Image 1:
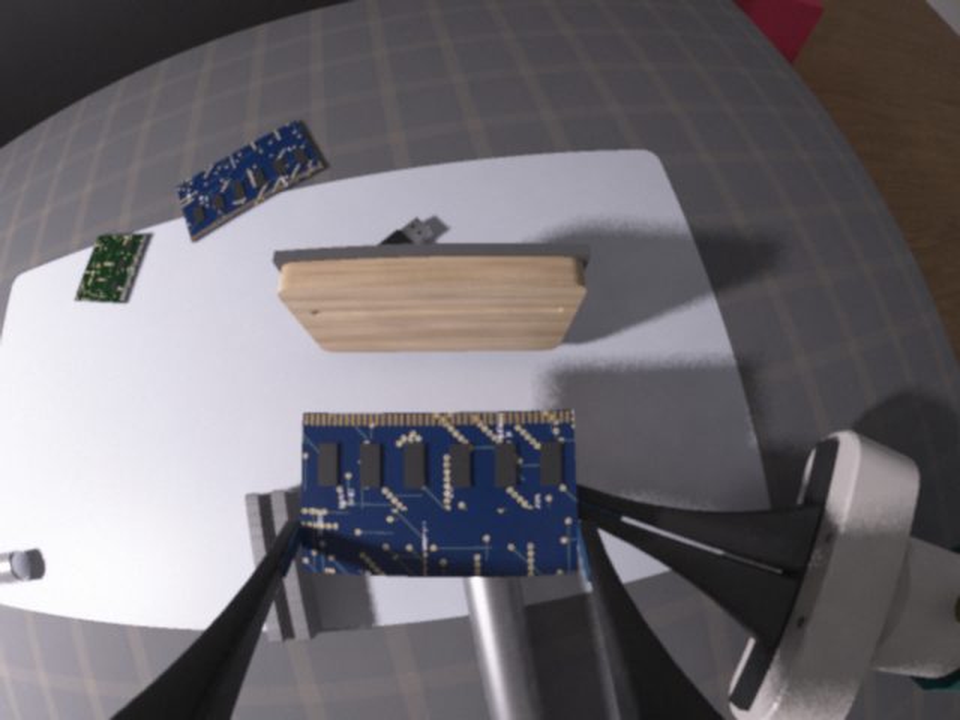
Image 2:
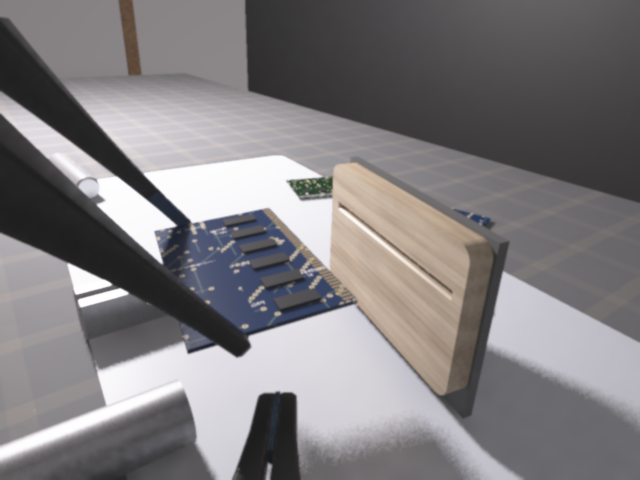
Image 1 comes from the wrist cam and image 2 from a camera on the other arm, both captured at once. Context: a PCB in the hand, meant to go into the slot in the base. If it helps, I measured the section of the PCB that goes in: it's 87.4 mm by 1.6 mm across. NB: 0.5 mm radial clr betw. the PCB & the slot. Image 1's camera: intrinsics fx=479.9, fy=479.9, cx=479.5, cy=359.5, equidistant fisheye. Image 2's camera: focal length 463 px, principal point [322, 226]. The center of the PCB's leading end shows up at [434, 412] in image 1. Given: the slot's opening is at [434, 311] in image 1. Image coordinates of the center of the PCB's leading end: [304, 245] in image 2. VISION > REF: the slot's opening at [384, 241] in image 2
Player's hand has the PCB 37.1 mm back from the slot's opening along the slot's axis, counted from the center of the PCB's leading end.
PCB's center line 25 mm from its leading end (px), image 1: [435, 492]
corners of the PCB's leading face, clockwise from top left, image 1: [308, 412], [566, 409], [565, 410], [310, 413]
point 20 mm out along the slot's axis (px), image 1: [433, 365]
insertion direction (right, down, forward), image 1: [-0.02, -0.95, 0.31]
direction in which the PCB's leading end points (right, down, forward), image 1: [-0.02, -0.97, 0.24]
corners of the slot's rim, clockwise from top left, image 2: [340, 203], [449, 290], [448, 296], [340, 208]
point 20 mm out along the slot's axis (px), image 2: [342, 249]
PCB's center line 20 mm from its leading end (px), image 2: [255, 257]
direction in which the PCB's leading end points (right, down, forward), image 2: [0.91, -0.21, 0.35]
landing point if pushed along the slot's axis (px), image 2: [386, 231]
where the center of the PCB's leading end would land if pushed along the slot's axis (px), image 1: [436, 304]
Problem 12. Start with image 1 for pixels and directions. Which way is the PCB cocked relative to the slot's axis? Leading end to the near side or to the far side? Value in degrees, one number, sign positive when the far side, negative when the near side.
-4
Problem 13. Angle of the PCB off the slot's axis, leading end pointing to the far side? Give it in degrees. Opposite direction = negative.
-4
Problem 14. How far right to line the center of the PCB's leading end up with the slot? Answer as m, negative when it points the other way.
0.000
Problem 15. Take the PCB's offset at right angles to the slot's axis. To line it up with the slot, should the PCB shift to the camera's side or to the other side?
the other side
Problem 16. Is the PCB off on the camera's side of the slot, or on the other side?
the camera's side
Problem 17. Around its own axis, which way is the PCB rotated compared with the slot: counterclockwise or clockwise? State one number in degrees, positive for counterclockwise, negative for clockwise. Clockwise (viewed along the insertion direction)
+2
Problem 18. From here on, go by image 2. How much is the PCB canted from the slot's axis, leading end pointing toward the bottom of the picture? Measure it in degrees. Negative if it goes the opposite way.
-4
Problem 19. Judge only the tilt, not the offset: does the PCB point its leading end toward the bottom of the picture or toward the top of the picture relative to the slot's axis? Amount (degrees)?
4° up
